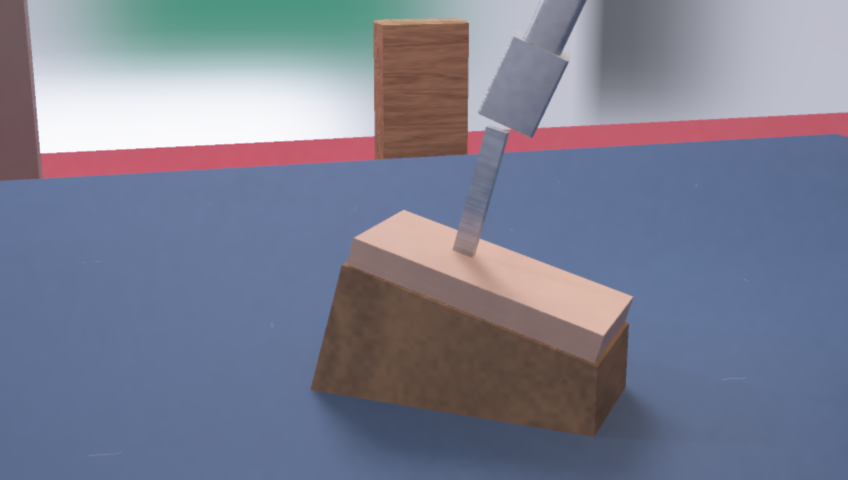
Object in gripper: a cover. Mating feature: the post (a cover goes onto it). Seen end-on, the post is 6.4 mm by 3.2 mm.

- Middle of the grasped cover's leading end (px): (506, 121)
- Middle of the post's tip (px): (497, 129)
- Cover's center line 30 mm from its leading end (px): (551, 26)
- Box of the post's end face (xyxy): [486, 124, 509, 133]
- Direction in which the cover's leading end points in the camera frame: [-0.39, 0.85, 0.34]
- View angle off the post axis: 76°
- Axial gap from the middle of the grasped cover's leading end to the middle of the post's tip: 3 mm
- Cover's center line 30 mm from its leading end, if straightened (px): (535, 20)
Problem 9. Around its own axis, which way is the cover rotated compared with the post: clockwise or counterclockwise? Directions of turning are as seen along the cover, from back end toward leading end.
Counterclockwise
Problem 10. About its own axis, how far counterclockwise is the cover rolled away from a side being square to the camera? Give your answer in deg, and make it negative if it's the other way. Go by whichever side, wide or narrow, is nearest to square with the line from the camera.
0
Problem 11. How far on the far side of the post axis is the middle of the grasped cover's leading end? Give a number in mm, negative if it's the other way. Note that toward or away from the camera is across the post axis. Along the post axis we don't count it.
0
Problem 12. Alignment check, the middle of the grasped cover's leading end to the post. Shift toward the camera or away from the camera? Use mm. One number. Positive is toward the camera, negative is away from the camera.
0
